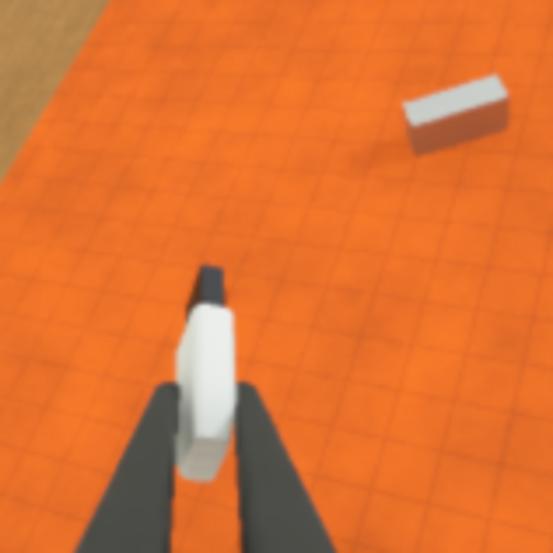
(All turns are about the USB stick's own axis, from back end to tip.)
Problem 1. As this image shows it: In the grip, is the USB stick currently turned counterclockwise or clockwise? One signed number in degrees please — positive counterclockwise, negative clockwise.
-16
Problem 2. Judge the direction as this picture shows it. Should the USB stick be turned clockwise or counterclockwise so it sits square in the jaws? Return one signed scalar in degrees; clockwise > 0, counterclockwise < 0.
-16
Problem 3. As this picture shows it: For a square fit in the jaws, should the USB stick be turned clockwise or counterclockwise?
Counterclockwise
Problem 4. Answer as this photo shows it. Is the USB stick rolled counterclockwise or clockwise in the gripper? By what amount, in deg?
Clockwise, 16°
